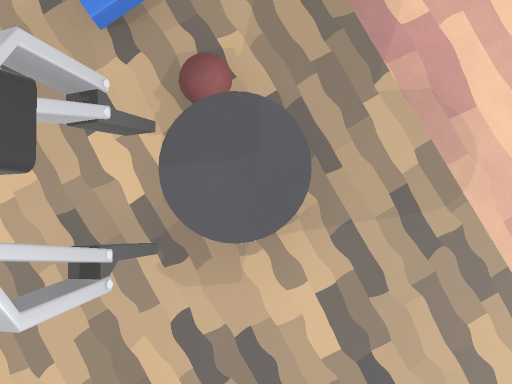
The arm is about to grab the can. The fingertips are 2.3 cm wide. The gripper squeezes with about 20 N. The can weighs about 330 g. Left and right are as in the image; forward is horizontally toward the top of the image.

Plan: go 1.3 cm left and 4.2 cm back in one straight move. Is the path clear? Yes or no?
Yes
